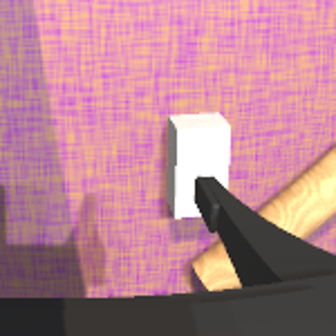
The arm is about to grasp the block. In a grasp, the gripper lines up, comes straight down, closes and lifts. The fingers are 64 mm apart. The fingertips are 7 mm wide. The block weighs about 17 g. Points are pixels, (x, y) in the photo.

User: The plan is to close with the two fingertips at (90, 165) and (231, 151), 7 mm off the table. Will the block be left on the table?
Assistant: No
